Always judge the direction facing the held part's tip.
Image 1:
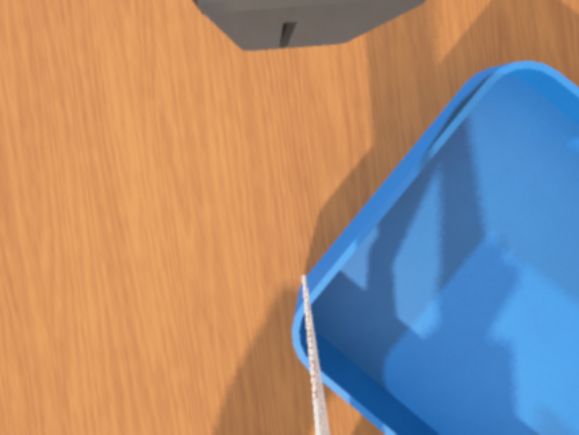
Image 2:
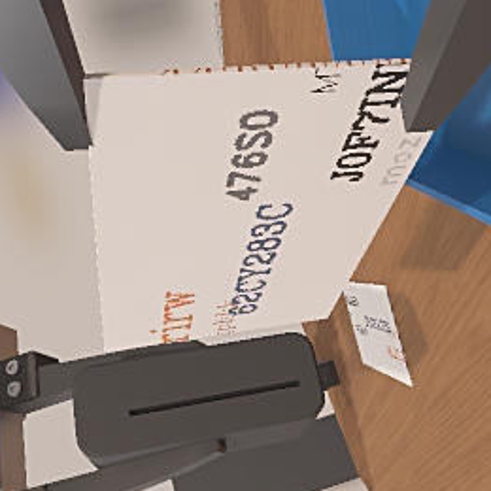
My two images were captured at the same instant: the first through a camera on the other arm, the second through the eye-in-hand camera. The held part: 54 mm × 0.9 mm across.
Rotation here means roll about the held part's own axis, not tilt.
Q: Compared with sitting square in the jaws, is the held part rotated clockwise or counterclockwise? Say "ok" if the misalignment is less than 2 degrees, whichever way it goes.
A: clockwise
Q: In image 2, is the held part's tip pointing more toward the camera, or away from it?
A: away
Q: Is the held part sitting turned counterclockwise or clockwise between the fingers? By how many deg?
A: 8 degrees clockwise
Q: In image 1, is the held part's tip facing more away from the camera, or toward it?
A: toward
